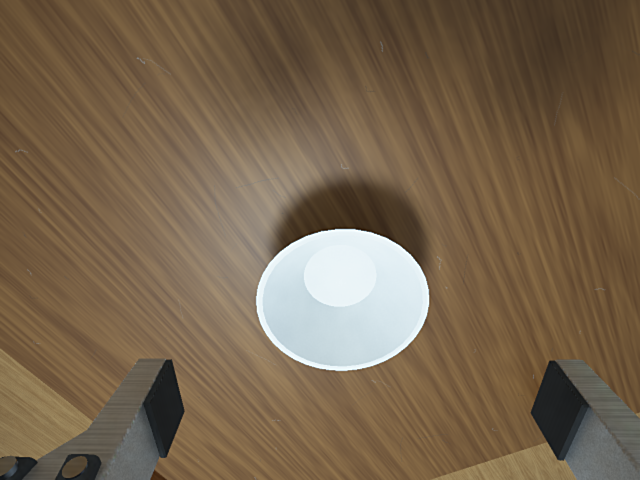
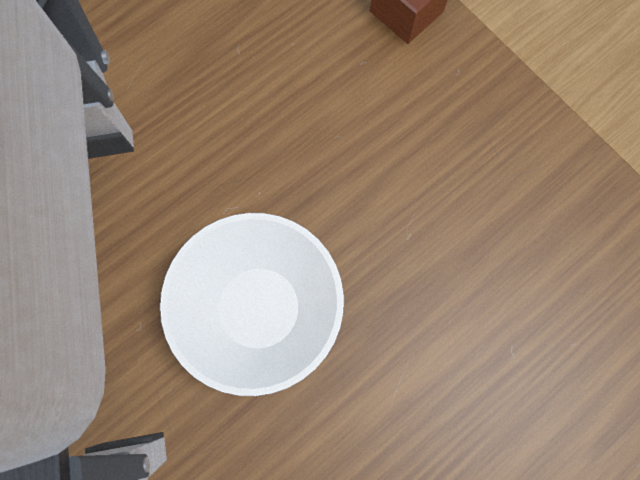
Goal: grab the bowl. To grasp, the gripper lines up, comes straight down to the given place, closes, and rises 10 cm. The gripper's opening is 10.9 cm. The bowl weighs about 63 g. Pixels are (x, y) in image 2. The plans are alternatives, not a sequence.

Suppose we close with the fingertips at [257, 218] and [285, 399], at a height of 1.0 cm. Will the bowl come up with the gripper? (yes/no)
yes

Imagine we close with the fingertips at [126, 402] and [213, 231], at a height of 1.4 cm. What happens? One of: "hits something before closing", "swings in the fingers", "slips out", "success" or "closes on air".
hits something before closing

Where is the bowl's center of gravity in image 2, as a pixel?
[256, 305]

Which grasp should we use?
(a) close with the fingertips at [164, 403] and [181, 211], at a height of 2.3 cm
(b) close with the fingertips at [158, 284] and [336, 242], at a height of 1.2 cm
(b)

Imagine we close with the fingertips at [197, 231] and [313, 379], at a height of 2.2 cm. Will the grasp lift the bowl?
Yes

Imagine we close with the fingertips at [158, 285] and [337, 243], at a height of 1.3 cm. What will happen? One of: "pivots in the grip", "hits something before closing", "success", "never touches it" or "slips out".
success

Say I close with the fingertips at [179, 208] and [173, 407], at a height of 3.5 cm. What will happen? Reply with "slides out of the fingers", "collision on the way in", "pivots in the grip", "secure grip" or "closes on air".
slides out of the fingers

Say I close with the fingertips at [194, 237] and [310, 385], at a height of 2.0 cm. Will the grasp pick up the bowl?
Yes.

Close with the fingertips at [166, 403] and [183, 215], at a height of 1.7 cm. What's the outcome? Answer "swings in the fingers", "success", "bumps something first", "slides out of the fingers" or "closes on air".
slides out of the fingers

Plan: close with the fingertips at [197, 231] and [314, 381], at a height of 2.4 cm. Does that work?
Yes
